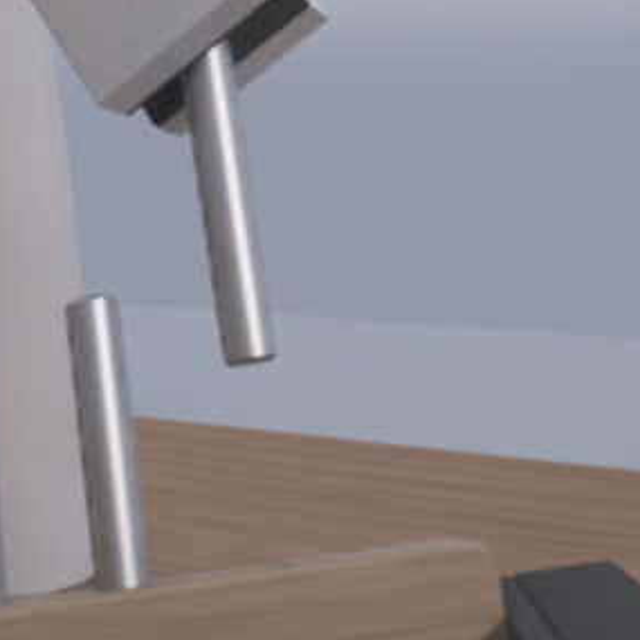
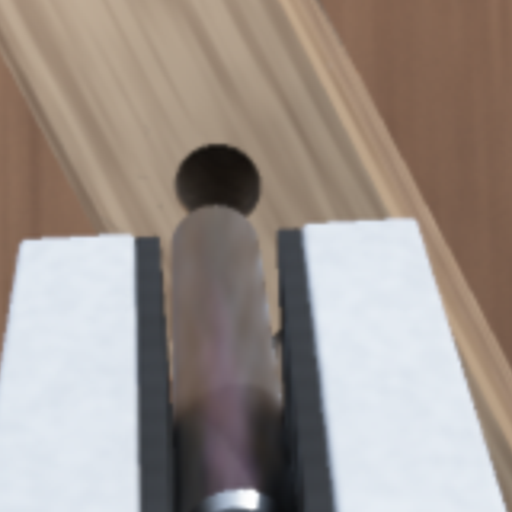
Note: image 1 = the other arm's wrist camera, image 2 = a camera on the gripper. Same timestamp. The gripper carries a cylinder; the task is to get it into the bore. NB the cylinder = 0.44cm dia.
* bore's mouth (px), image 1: (265, 567)
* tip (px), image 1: (250, 363)
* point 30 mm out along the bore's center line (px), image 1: (218, 203)
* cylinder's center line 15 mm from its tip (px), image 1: (224, 184)
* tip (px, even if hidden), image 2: (214, 246)
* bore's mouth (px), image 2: (217, 186)
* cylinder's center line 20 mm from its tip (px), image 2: (225, 381)
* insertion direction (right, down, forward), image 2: [0.07, -0.09, 0.99]
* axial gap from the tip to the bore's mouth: 16 mm
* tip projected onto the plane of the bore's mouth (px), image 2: (221, 165)
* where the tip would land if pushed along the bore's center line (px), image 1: (277, 565)
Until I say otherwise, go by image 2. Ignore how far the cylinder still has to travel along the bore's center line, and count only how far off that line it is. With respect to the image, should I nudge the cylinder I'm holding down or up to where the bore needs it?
down
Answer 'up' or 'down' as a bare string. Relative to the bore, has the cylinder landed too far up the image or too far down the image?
up
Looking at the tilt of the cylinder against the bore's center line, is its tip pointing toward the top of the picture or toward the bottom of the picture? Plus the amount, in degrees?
0 degrees
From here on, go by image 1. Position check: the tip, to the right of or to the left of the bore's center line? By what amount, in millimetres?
1 mm right
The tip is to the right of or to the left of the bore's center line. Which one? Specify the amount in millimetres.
1 mm right
